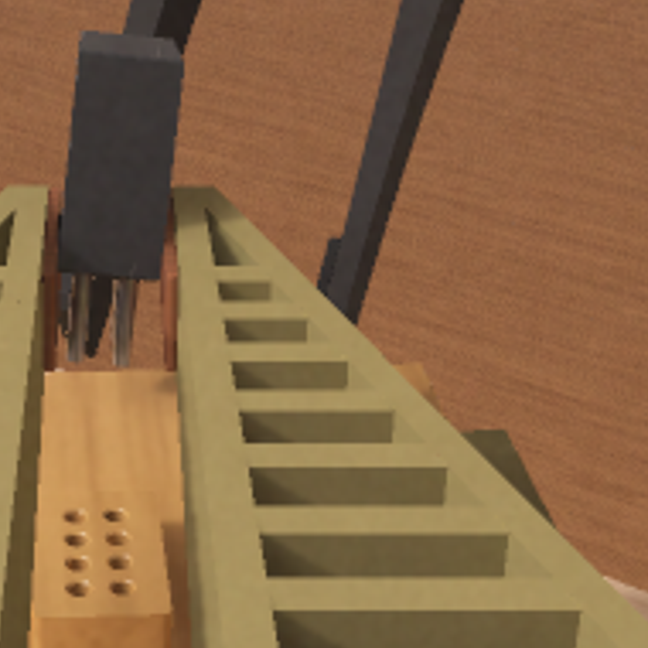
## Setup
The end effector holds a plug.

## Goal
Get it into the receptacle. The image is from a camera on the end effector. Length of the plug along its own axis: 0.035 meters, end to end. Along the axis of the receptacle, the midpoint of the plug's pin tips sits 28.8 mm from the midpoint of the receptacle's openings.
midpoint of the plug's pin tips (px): (97, 342)
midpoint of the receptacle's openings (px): (98, 550)
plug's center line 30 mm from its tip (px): (125, 84)
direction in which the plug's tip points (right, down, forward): [-0.11, 0.97, 0.22]
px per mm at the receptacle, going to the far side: 4.7
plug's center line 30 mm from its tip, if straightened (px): (96, 95)
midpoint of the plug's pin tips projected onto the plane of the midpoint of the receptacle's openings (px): (98, 551)
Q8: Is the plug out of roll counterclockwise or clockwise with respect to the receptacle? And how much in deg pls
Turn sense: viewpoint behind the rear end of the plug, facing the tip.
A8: clockwise, 3°
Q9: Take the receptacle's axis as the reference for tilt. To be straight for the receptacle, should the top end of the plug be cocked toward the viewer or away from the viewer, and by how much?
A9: Toward the viewer, 11°
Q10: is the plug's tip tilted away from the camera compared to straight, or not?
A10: no
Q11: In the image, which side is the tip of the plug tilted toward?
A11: Left
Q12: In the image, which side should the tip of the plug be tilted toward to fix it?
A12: Right
